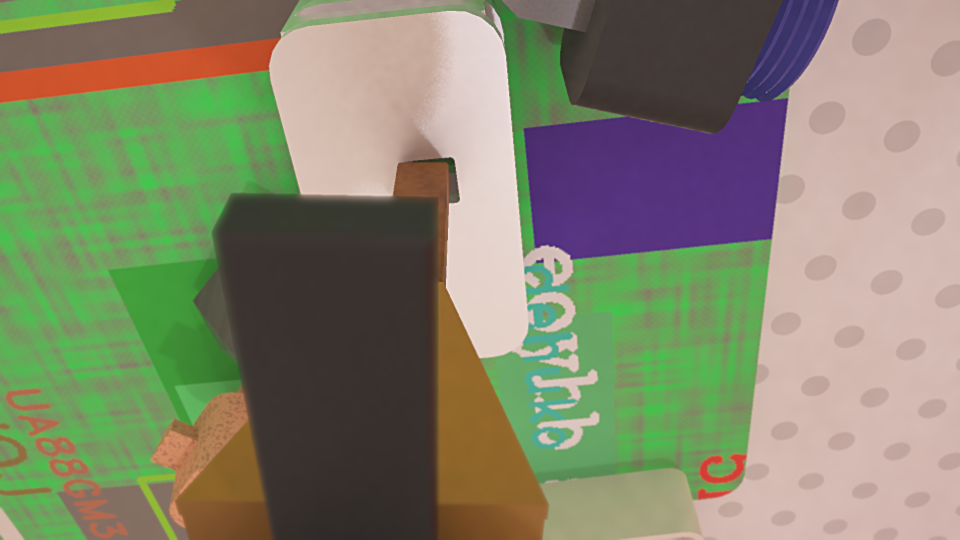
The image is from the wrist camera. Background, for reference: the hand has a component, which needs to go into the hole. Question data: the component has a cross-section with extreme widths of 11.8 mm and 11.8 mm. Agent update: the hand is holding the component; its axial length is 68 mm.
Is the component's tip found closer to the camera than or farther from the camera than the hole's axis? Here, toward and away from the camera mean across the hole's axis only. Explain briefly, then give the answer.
Leading end at (423, 185), hole at (431, 182)
Gap along the axis ≈ 0.2 mm
Pushed straight in, it lands at (423, 184)
Its miss has a component of 2.9 px farther from the camera
Scale that way ≈ 3.74 px/mm
Offset = 2.9 / 3.74 = 0.8 mm
So: farther

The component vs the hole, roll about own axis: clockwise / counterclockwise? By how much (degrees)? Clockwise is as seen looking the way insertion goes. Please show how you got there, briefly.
Across its leading end, its midline runs from (398, 185) to (448, 185)
Matched to the hole, that would run from (398, 187) to (448, 182)
So it's rolled about 6° clockwise
So: 6° clockwise

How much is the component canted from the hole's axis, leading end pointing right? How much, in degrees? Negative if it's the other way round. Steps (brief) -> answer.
Leading end at (423, 185)
10 mm back along its center line: (421, 206)
If it were straight, that would be at (421, 206)
The difference has a component of 0.0 px right
At about 4.47 px/mm, that's 0.0 / 4.47 = 0.0 mm
Its tail end leans asin(0.0 / 10) = 0° that way
So: 0

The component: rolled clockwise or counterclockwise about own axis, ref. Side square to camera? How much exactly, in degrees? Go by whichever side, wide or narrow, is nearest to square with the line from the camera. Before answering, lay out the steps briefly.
Across its leading end, its midline runs from (398, 185) to (448, 185)
Square to the camera, that would run from (398, 182) to (448, 187)
So it's rolled about 7° counterclockwise
So: 7° counterclockwise

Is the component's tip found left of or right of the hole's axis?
left

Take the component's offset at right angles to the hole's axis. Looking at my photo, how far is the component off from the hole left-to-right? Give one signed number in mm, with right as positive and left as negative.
-1.8 mm
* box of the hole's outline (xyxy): [401, 156, 460, 207]
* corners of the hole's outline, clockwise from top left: (401, 161), (454, 156), (460, 202), (409, 207)
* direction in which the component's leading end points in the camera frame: [-0.01, -0.58, 0.82]
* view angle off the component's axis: 29°
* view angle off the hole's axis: 29°
